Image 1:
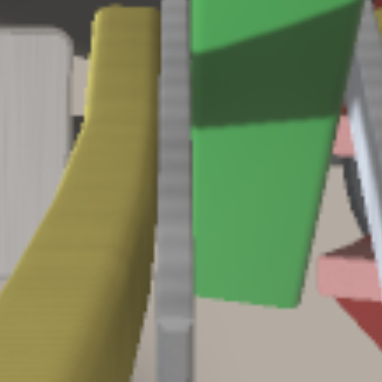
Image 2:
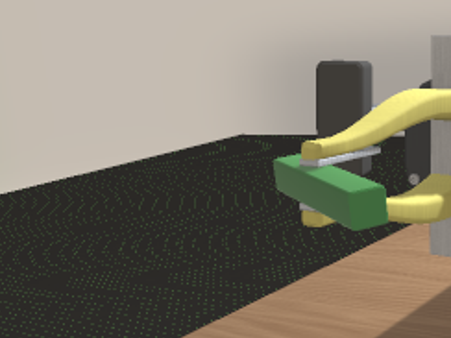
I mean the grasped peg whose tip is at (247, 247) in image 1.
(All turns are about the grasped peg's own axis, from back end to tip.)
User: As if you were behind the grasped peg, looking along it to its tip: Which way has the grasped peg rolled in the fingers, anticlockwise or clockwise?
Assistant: Clockwise
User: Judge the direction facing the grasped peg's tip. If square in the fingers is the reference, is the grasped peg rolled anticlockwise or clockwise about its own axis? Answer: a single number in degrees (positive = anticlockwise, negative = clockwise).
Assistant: 7
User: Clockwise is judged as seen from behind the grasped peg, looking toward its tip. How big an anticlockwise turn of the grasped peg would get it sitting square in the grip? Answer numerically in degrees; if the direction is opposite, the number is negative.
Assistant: 7
